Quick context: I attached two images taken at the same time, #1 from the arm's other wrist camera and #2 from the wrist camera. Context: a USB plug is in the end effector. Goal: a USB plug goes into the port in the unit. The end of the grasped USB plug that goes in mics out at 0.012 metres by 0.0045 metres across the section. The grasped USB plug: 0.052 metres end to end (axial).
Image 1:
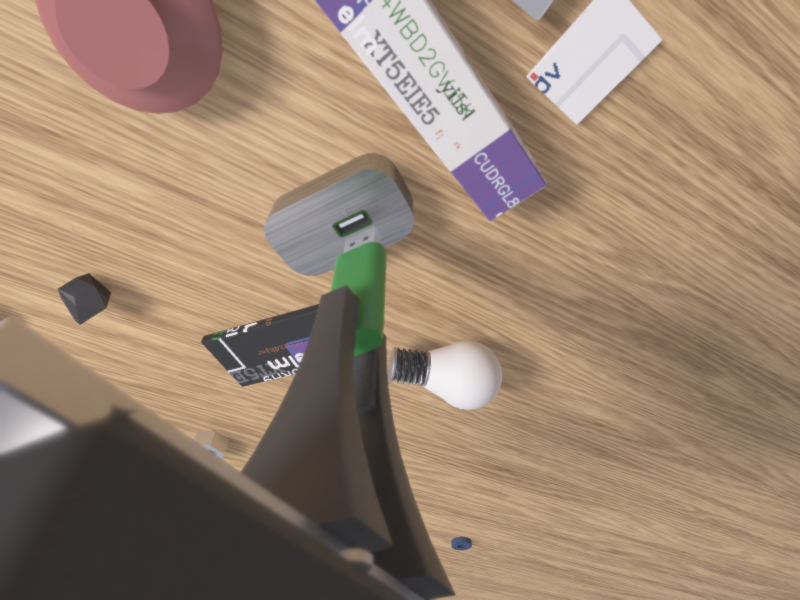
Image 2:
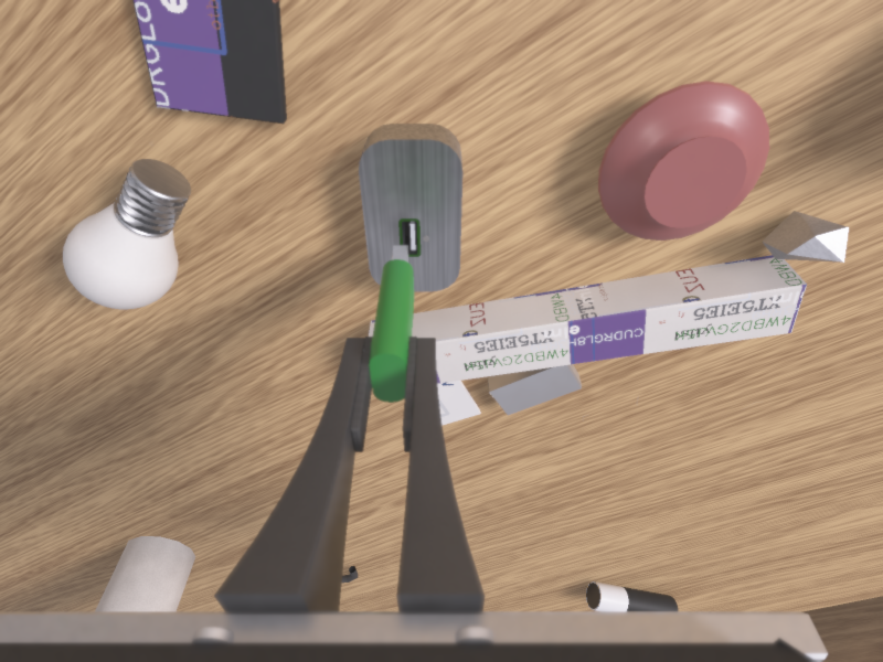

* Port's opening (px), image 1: x=352, y=224
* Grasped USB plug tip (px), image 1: x=363, y=237
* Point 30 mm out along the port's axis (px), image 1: x=344, y=275
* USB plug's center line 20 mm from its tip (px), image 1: x=359, y=272
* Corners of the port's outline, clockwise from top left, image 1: x=334, y=225, x=363, y=211, x=370, y=222, x=341, y=235
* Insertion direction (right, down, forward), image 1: [0.00, -0.66, 0.75]
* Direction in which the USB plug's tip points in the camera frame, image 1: [0.00, -0.66, 0.75]
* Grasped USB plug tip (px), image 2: x=401, y=261
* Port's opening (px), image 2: x=410, y=238
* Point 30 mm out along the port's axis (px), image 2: x=405, y=294
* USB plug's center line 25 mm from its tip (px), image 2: x=396, y=310
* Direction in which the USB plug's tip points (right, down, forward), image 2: [0.00, -0.66, 0.75]
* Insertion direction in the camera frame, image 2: [0.00, -0.66, 0.75]
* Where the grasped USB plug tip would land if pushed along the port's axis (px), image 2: x=402, y=248
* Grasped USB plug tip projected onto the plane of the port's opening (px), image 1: x=364, y=225
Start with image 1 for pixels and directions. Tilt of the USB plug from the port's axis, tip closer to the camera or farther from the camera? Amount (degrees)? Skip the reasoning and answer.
0 deg
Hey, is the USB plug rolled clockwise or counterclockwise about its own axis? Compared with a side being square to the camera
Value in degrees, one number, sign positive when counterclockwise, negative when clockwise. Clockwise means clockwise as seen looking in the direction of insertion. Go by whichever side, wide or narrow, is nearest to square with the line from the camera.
35
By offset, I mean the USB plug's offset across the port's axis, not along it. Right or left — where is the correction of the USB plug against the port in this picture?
Left
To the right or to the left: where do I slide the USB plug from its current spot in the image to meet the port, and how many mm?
To the left, 4.5 mm
